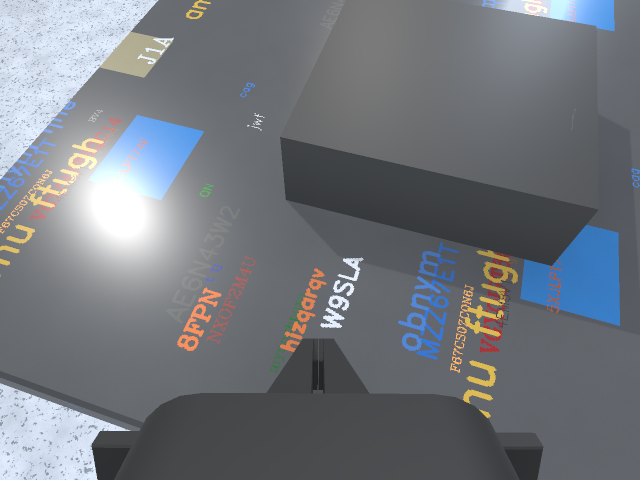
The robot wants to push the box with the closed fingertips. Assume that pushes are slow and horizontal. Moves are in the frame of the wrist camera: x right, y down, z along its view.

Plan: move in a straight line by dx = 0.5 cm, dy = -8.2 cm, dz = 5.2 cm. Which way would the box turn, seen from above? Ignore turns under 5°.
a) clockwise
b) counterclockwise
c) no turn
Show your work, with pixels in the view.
The push goes from (318, 352) to (329, 156).
In the view, it goes mostly up.
The center of mass is at (443, 111). Projected to the push's height, it's at (437, 130).
The push's line passes left of the center of mass.
Pushing up, left of the center of mass, turns it clockwise.
Answer: a
